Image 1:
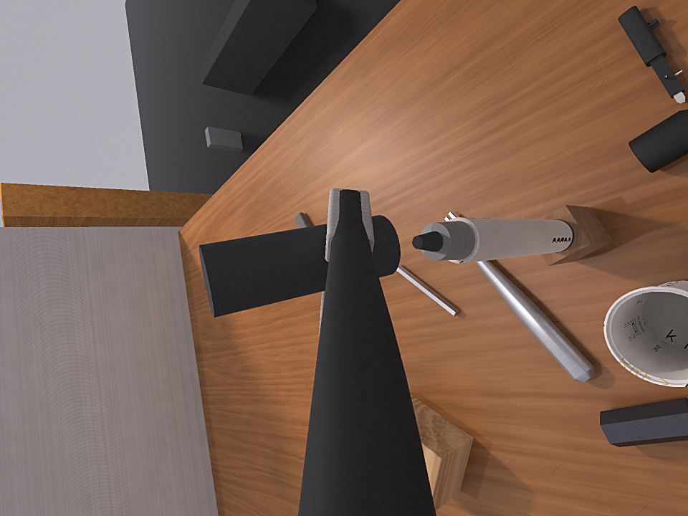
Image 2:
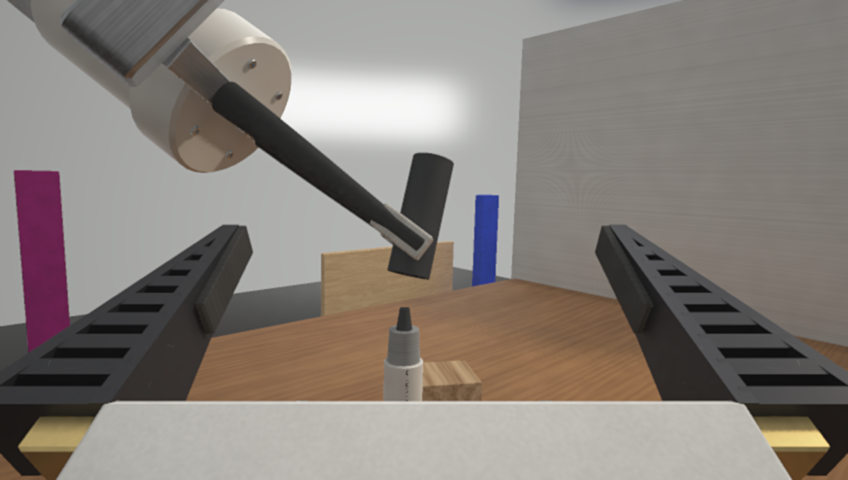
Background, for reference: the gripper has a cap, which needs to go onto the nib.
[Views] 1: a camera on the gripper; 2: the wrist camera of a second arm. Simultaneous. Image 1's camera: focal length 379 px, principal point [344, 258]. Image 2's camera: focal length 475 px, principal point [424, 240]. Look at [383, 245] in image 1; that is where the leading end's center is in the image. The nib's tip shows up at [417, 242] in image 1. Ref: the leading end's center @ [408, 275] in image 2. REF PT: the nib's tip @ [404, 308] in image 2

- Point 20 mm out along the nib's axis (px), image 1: [378, 244]
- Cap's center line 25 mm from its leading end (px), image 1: [314, 259]
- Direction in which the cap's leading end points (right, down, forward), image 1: [0.90, -0.19, 0.39]
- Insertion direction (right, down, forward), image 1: [0.76, -0.06, 0.65]
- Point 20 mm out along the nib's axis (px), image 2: [405, 266]
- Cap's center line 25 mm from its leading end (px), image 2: [419, 223]
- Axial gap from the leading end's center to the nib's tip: 16 mm
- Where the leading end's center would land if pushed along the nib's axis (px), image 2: [407, 307]
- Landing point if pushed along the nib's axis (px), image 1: [413, 243]
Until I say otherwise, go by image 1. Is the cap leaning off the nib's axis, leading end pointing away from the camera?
No
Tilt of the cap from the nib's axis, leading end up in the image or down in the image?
Up
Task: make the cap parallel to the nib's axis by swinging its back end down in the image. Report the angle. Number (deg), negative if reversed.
-8
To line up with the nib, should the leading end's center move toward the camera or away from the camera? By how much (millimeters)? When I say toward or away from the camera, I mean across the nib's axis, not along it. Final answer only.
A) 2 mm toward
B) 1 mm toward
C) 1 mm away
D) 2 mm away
A
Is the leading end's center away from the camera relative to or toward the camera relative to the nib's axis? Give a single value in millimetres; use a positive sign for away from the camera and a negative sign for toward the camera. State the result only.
2
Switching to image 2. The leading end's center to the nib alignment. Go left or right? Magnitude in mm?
Left, 1 mm
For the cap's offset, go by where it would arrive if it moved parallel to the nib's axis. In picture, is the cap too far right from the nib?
Yes
